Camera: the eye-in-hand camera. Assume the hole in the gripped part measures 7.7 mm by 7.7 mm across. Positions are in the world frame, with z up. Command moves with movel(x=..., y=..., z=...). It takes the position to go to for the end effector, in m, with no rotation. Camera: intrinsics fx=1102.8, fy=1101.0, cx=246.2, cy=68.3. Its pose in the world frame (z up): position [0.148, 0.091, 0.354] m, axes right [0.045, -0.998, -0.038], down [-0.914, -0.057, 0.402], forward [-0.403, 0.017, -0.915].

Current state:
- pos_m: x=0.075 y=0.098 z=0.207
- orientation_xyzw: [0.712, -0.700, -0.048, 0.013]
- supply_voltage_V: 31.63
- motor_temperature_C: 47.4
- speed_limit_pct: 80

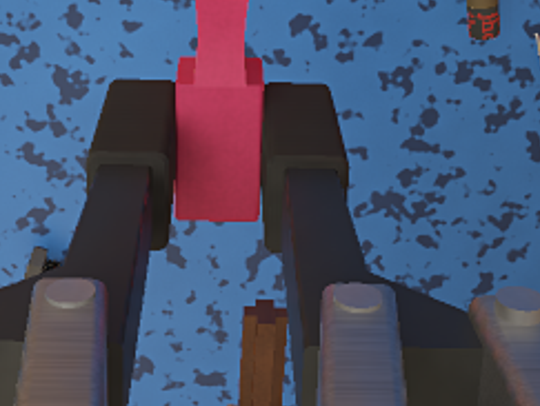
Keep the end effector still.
movel(x=0.075, y=0.098, z=0.207)
